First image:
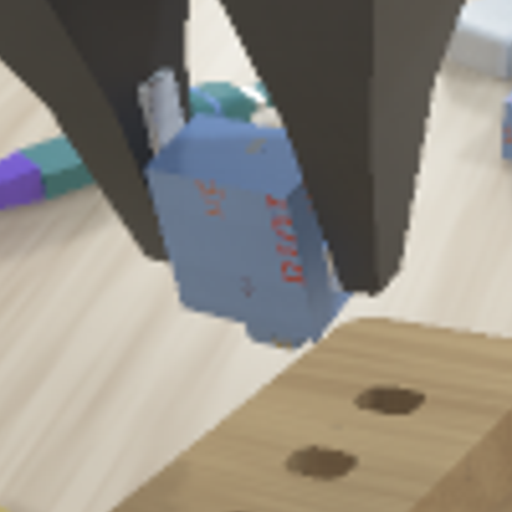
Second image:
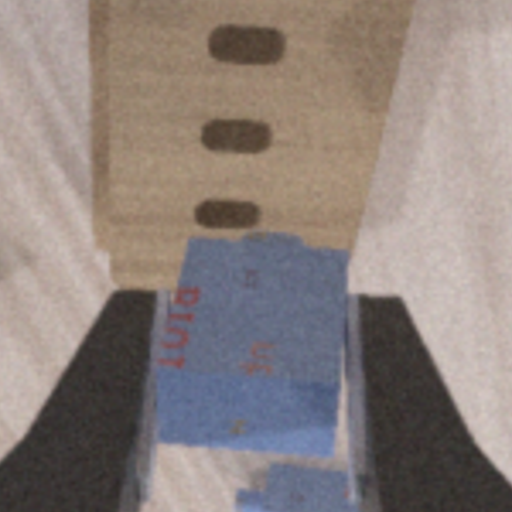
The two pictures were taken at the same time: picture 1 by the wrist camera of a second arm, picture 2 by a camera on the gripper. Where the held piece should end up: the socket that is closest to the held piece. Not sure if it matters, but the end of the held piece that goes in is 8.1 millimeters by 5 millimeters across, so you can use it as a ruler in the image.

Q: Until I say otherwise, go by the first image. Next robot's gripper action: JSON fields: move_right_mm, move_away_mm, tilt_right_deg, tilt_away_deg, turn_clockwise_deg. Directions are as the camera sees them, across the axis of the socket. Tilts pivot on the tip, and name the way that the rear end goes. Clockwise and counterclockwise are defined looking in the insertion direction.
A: {"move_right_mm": 1.6, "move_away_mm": -4.9, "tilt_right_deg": 1, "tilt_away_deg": 14, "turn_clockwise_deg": 4}
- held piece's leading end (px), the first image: (280, 333)
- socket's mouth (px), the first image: (320, 463)
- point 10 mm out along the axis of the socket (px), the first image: (306, 391)
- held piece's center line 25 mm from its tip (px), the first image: (241, 164)
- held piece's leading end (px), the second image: (272, 246)
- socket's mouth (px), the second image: (237, 136)
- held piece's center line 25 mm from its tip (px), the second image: (249, 403)
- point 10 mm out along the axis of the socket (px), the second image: (237, 195)
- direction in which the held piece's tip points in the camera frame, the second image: [0.02, -0.56, 0.83]
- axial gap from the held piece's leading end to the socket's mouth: 0.016 m
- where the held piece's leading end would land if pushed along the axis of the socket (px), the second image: (269, 152)
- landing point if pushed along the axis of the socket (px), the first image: (303, 445)
